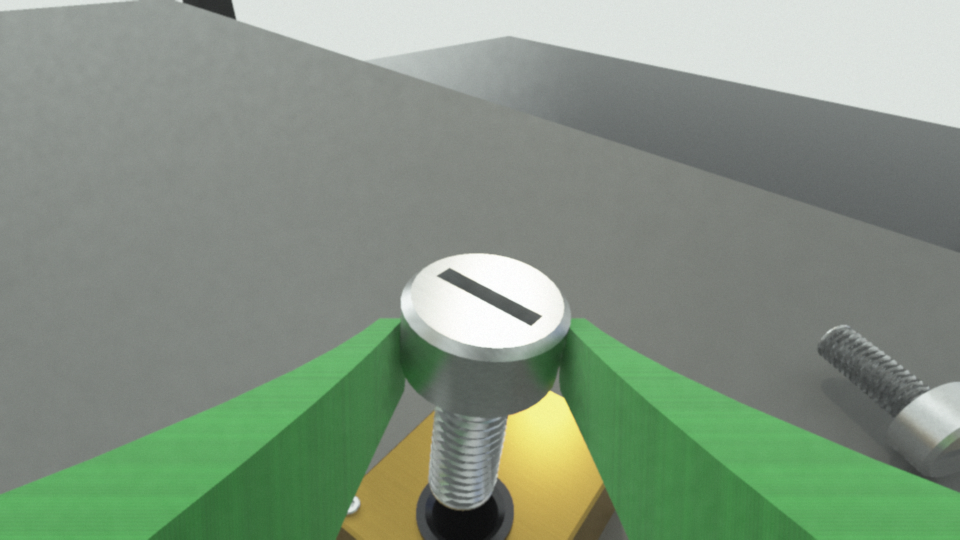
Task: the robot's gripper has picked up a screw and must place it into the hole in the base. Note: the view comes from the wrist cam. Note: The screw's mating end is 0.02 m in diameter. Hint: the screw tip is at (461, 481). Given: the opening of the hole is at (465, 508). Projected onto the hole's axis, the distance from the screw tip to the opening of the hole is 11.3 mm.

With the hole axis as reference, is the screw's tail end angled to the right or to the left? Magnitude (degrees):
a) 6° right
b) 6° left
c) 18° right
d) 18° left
a
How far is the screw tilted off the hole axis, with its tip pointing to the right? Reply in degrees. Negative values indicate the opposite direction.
-6
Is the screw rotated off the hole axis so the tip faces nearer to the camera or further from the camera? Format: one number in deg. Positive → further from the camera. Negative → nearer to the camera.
1
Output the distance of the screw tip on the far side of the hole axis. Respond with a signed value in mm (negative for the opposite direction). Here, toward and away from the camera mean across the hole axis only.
1.8
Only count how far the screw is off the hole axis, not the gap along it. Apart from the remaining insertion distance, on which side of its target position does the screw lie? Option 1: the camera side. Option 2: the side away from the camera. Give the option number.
2
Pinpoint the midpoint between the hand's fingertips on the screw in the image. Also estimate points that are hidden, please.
(482, 353)
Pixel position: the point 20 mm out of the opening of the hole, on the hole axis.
(464, 467)
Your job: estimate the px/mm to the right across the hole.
3.3
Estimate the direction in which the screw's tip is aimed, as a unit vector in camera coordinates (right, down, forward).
[-0.11, 0.81, 0.57]
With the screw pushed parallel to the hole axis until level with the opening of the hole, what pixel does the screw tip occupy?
(462, 503)
